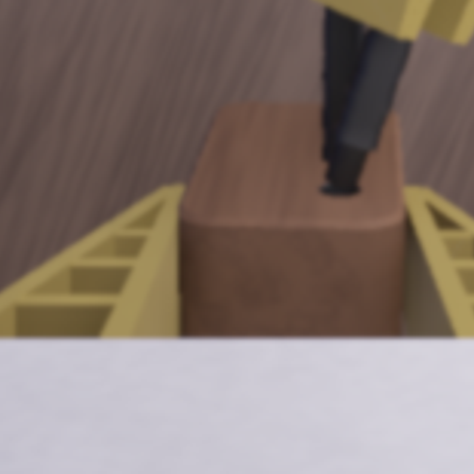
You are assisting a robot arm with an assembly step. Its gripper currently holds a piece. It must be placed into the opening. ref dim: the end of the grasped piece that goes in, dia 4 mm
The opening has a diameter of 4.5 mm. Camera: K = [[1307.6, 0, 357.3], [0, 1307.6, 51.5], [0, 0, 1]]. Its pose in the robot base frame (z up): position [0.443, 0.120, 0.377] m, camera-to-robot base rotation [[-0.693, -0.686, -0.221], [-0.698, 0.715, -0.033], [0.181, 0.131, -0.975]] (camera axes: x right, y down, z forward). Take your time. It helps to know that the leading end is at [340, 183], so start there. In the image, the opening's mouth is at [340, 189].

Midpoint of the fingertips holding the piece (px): [389, 21]
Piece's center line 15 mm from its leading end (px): [382, 58]

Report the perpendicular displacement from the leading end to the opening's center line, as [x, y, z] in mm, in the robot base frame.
[0.0, 0.0, 0.1]

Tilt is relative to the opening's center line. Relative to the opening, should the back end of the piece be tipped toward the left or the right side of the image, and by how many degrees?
Toward the left side, 17 degrees
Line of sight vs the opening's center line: 70 degrees
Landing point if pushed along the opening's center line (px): [340, 189]

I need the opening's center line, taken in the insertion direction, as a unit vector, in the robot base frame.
[-0.71, 0.70, -0.12]
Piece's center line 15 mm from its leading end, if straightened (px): [342, 54]

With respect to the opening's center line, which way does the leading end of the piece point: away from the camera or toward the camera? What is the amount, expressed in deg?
Toward, 4 degrees

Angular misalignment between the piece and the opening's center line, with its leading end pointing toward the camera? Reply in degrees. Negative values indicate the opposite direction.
4
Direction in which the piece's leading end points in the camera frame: [-0.31, 0.93, 0.17]
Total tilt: 18 degrees
